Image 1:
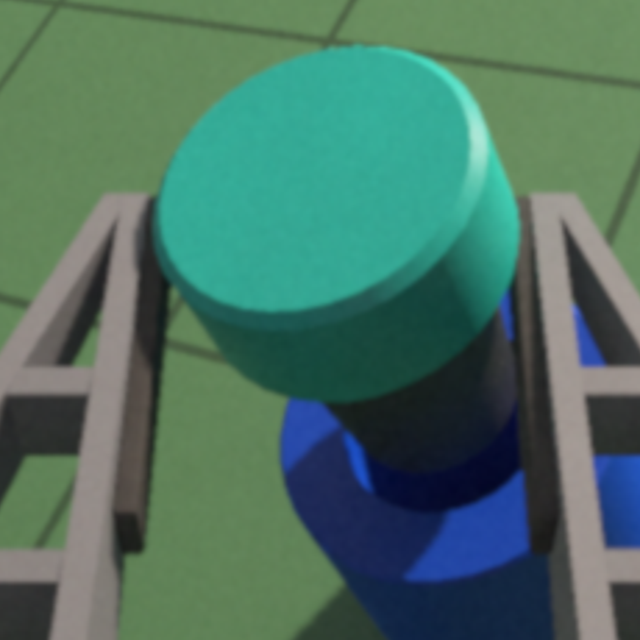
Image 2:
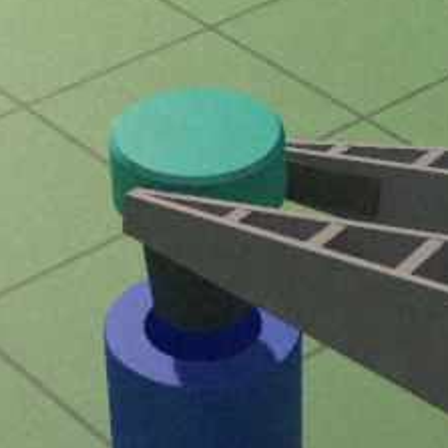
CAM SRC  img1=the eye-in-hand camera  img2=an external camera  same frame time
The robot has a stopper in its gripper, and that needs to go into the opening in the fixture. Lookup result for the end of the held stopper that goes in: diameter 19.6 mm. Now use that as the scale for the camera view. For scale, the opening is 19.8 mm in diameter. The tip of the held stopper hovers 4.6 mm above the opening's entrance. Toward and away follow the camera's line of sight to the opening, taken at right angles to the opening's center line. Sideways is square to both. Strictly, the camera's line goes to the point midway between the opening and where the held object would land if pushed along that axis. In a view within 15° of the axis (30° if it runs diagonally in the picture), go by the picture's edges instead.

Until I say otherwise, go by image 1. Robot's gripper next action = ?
It's lined up and straight, so guide it straight in.

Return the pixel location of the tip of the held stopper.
[430, 390]

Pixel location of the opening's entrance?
[443, 414]

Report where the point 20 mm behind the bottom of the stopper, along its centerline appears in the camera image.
[365, 268]

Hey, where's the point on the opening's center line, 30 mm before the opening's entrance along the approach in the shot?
[343, 230]

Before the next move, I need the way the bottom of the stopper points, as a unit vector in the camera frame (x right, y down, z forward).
[0.30, 0.66, 0.69]

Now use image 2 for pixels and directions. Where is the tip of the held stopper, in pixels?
[202, 302]

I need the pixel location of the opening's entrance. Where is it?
[203, 324]

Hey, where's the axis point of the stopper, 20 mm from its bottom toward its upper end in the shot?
[199, 202]

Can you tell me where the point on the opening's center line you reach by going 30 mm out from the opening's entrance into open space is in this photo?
[197, 173]

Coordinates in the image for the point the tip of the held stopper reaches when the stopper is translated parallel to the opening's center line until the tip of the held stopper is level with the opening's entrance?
[203, 323]

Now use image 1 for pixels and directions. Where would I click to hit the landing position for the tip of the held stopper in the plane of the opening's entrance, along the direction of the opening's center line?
[443, 415]

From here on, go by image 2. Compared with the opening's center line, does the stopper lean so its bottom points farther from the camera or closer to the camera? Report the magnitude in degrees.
0.1 degrees closer
